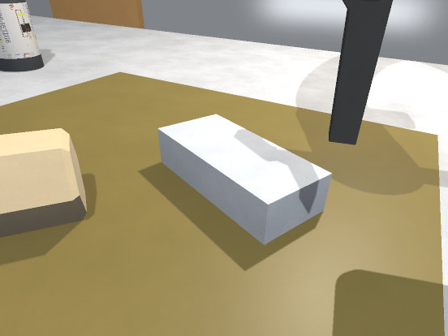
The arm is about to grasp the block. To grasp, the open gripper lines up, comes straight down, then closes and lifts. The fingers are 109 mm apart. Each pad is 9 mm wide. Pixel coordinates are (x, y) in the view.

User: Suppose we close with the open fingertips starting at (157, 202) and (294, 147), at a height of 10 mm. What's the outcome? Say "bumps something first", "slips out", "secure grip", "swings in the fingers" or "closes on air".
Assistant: secure grip
